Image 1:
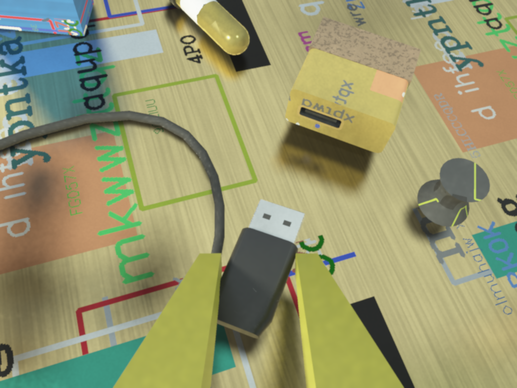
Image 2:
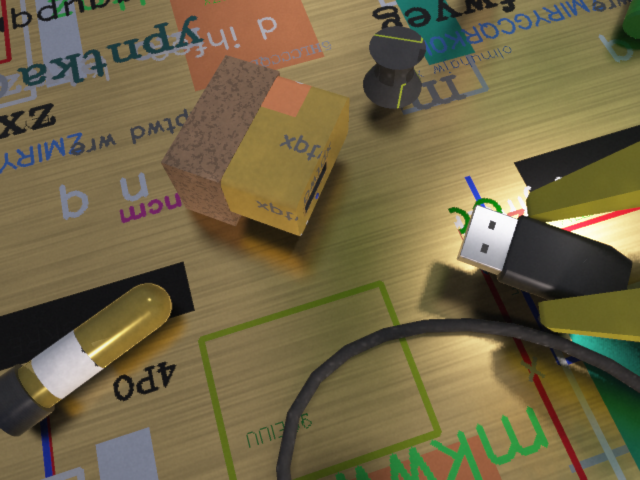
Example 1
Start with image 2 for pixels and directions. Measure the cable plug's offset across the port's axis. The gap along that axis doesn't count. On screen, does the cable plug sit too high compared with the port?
Yes

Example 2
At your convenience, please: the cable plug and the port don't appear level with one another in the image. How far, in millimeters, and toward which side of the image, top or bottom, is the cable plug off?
Toward the top, 1.6 mm

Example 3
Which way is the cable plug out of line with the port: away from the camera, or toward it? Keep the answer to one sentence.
It is out of line toward the camera.

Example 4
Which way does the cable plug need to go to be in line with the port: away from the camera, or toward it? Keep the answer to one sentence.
It needs to go away from the camera.

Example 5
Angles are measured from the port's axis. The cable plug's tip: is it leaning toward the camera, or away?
toward
